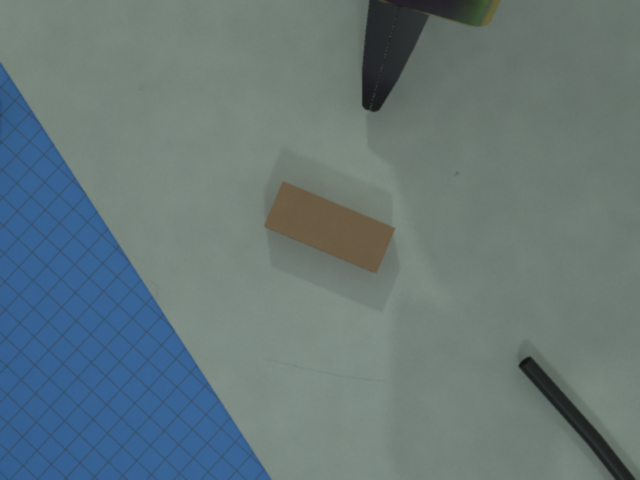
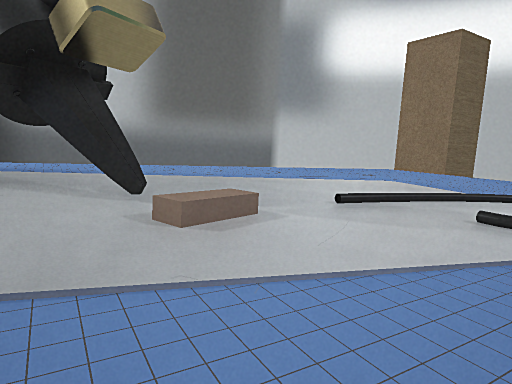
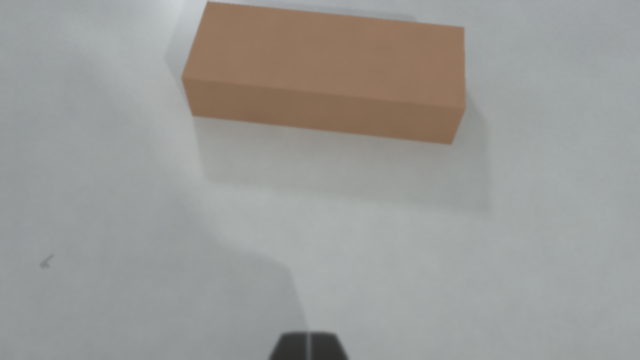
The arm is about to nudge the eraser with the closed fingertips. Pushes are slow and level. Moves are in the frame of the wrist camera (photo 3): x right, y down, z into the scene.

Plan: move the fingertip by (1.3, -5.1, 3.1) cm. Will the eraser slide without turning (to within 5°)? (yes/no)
no
